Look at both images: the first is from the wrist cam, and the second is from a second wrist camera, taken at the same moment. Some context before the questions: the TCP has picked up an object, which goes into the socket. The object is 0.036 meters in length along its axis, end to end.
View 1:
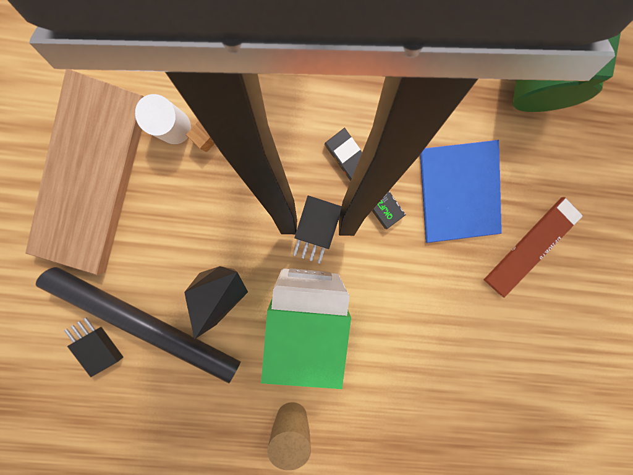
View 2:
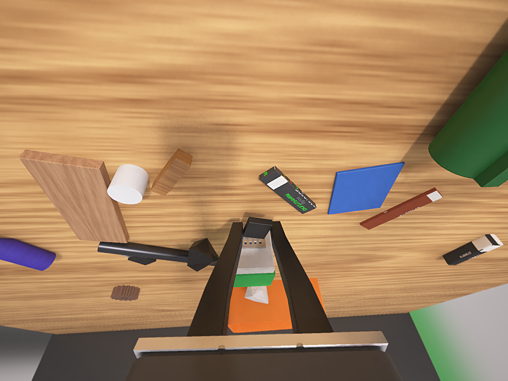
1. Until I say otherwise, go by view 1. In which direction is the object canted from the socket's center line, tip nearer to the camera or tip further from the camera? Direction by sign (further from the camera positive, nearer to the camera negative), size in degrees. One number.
-1
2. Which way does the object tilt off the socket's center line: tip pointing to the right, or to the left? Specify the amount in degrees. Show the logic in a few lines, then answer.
Tip at (306, 259)
30 mm back along its center line: (322, 211)
If it were straight, that would be at (311, 208)
The difference has a component of 10.4 px to the right
At about 1.71 px/mm, that's 10.4 / 1.71 = 6.1 mm
Its tail end leans asin(6.1 / 30) = 12° that way, so its tip points to the left
Final answer: 12 degrees left
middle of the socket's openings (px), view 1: (310, 272)
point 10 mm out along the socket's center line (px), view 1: (311, 255)
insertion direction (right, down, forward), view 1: [-0.10, 0.99, 0.12]
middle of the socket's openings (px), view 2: (253, 242)
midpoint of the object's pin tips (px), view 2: (250, 239)
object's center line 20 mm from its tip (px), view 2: (256, 230)
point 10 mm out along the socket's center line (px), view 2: (253, 238)
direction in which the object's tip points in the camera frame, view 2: [-0.27, 0.62, 0.74]
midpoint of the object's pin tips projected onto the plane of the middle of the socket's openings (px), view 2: (250, 243)
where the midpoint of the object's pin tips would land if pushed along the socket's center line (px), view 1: (305, 272)
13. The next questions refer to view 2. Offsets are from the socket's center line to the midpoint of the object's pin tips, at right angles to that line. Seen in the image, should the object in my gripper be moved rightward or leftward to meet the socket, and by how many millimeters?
Rightward, 2.8 mm
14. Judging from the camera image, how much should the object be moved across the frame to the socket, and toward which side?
2.8 mm toward the right
